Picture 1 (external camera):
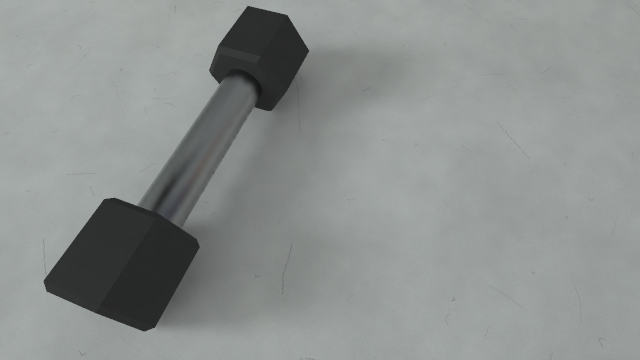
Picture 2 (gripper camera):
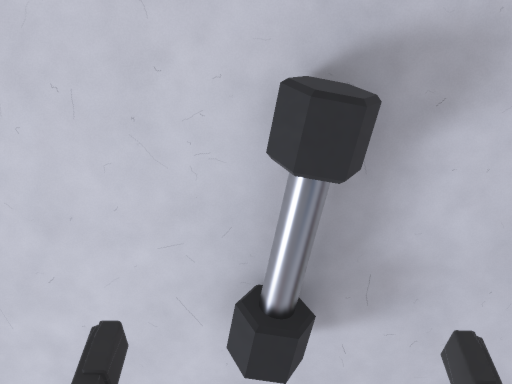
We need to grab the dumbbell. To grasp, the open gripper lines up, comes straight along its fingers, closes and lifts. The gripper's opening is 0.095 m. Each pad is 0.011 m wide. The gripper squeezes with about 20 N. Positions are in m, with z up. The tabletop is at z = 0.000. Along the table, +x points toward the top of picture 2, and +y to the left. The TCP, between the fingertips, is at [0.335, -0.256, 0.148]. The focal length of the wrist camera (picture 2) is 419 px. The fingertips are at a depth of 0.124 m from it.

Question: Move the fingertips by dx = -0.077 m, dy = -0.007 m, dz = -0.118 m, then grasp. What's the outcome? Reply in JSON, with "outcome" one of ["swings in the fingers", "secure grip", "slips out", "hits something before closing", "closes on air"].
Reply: {"outcome": "slips out"}

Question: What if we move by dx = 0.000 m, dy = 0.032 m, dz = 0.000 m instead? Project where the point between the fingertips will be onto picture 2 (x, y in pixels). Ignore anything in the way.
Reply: [177, 336]

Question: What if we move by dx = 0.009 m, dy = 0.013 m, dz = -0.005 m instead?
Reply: [240, 303]

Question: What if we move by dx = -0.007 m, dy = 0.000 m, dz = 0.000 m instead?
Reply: [285, 355]

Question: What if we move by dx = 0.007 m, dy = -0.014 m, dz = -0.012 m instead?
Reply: [328, 292]
